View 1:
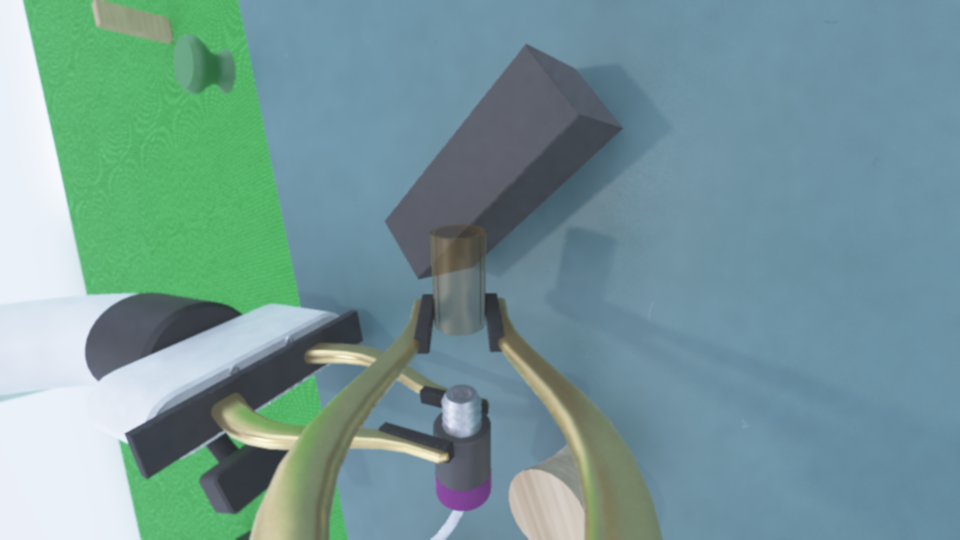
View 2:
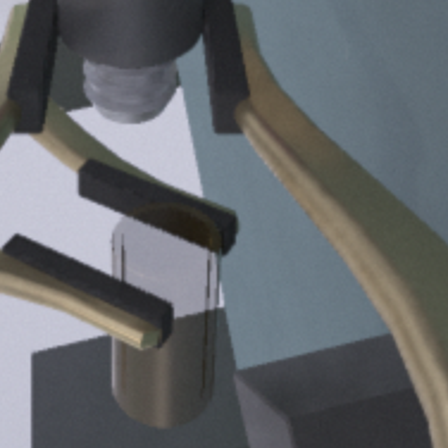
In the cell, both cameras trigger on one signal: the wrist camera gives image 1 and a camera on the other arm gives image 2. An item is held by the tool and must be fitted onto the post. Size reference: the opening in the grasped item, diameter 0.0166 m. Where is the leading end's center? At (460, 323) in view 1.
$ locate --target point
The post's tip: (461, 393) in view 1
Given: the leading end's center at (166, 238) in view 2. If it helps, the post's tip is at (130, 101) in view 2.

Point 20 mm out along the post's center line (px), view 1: (460, 350)
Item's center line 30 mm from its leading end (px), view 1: (458, 251)
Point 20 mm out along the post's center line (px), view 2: (130, 191)
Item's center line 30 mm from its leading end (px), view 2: (163, 355)
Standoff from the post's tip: 28 mm
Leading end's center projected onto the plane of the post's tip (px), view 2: (169, 115)
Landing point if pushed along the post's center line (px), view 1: (461, 382)
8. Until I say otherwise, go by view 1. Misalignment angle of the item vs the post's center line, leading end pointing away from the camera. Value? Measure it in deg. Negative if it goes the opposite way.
0
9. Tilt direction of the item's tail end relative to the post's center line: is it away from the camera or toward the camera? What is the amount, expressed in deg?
0 degrees
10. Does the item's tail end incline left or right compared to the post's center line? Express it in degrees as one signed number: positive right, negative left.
0
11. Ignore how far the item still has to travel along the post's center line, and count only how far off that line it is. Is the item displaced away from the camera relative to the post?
Yes
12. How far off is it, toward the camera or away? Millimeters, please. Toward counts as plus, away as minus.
-8 mm
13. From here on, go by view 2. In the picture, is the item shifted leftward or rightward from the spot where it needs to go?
It's shifted rightward.
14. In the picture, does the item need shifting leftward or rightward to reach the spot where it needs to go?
It needs shifting leftward.
